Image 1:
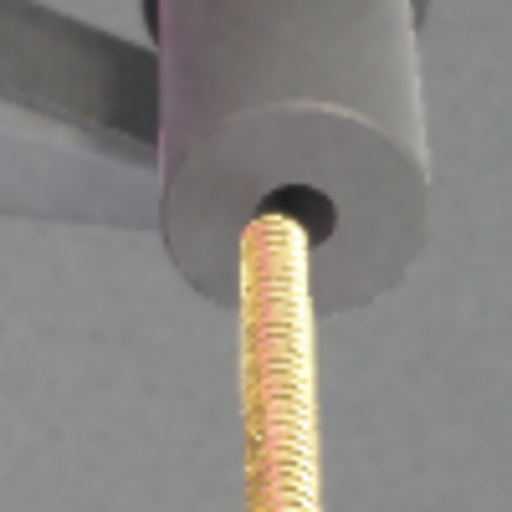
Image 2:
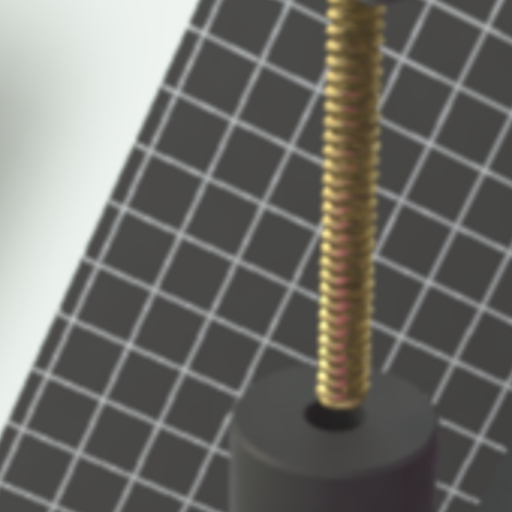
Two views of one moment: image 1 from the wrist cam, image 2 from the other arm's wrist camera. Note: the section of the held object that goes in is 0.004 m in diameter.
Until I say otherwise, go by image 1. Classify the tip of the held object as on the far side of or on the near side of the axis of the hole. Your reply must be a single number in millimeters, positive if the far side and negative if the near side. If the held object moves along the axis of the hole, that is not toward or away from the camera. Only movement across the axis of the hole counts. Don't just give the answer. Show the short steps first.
Image 1: tip at [272, 239], hole at [295, 218]
Image 2: tip at [342, 397], hole at [334, 414]
Let g be the gap along the axis, d the offset away from image 1's camera, and s the offset to the right in image 1
s ≈ -1.4 mm
In image 1 it looks 1.2 mm out along the axis: 0.58 g + 0.81 d + 0.01 s = 1.2
In image 2 it looks 1.4 mm out along the axis: 0.84 g + 0.3 d + 0.45 s = 1.4
Solving: g = 2.5 mm, d = -0.3 mm
So: -0.3
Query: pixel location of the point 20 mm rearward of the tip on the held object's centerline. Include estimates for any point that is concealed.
[280, 452]
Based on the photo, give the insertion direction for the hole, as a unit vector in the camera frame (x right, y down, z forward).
[-0.01, -0.63, 0.77]
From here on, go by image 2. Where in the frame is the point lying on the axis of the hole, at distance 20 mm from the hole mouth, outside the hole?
[342, 185]
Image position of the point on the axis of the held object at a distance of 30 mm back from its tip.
[355, 28]
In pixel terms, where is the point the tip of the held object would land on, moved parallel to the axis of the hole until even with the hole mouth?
[341, 424]
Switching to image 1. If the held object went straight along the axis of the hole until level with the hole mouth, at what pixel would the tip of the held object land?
[272, 215]
